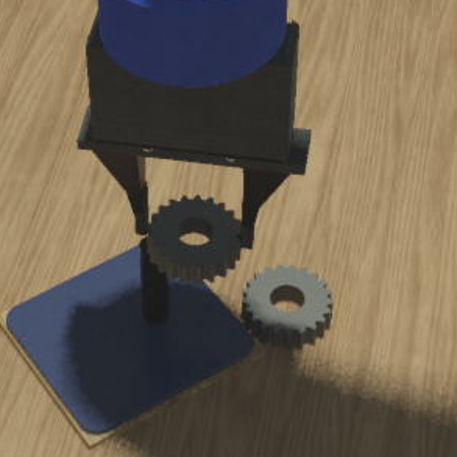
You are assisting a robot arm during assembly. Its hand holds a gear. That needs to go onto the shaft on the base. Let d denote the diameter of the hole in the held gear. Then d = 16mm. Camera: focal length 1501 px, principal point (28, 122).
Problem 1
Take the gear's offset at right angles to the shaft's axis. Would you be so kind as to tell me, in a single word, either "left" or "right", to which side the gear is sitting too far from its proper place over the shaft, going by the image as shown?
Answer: right

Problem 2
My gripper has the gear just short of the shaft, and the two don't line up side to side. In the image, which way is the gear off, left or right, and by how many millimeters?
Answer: Right, 18.1 mm

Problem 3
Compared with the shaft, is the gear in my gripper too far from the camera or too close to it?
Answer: It's too close to the camera.

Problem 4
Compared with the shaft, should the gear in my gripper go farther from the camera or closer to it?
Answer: It should go farther from the camera.

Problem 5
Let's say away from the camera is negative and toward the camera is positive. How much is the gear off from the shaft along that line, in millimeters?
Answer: +3.9 mm
